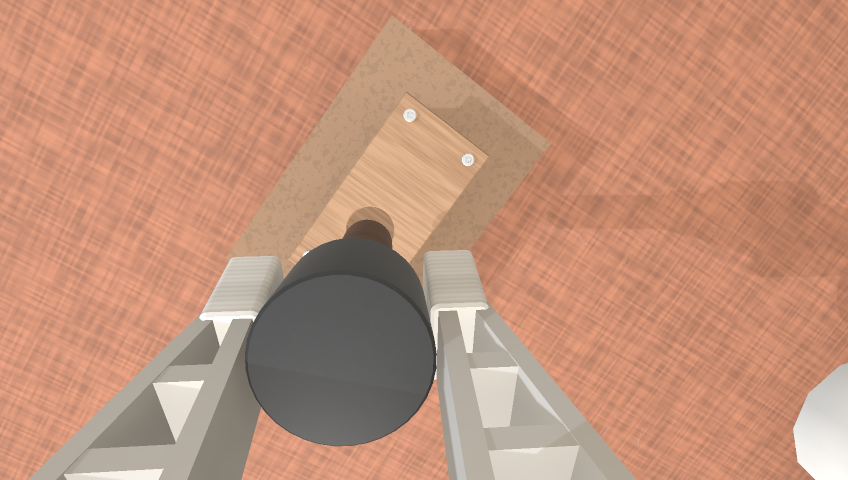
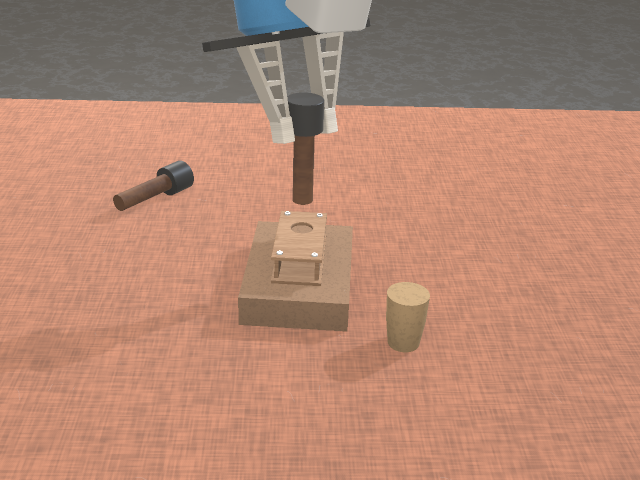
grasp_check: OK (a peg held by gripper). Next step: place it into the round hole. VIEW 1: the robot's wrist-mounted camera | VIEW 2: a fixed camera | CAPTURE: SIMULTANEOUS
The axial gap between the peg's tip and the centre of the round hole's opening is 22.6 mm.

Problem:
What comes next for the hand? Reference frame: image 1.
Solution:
It's lined up and straight, so slide it straight in.
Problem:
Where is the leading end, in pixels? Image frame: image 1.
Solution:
[367, 243]
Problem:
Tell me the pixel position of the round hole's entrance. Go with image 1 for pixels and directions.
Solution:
[370, 230]
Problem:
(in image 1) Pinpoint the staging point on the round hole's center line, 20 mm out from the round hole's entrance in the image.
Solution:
[368, 242]
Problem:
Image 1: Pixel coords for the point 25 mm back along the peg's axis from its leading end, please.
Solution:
[362, 265]
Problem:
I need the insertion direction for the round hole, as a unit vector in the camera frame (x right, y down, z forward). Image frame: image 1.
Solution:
[-0.06, -0.20, 0.98]
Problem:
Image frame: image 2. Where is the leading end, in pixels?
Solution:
[302, 200]
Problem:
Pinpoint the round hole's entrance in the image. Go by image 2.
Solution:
[301, 227]
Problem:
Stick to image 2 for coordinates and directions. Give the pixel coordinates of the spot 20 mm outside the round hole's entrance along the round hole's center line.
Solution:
[302, 203]
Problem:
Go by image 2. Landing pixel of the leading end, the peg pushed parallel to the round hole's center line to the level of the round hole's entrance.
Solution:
[302, 227]
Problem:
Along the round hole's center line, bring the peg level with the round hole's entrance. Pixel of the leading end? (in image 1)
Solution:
[370, 229]
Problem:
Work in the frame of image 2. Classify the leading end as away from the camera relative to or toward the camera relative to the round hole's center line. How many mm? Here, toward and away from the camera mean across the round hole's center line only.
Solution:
0.0 mm
